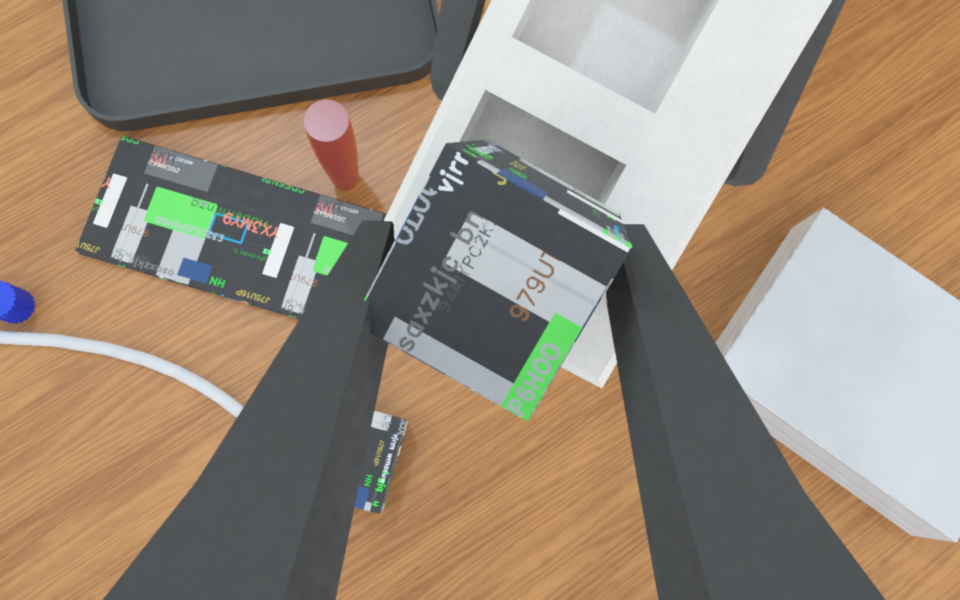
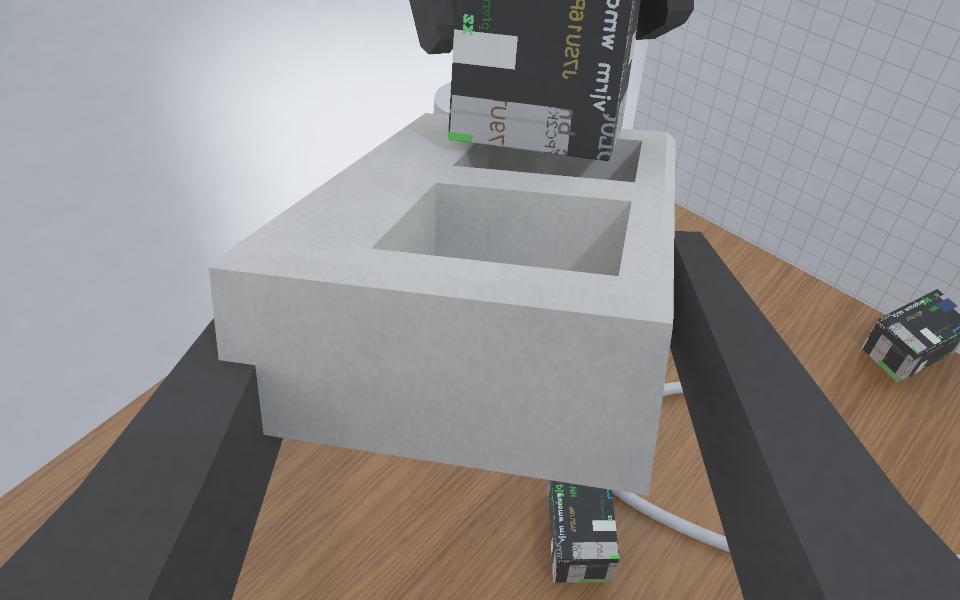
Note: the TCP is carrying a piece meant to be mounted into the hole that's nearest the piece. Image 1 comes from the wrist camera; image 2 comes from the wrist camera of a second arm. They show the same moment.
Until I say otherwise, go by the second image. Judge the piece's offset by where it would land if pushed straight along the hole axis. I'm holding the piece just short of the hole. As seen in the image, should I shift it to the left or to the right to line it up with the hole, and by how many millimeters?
To the right, 3 mm

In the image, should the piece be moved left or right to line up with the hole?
Right

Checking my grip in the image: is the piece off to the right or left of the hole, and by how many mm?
Left, 3 mm

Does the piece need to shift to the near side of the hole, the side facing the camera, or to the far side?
near

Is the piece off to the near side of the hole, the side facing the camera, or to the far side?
far

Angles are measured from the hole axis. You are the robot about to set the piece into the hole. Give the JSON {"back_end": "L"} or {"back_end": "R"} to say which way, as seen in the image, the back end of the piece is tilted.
{"back_end": "R"}

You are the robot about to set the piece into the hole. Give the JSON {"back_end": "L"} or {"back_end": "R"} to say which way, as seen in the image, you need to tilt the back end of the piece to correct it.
{"back_end": "L"}
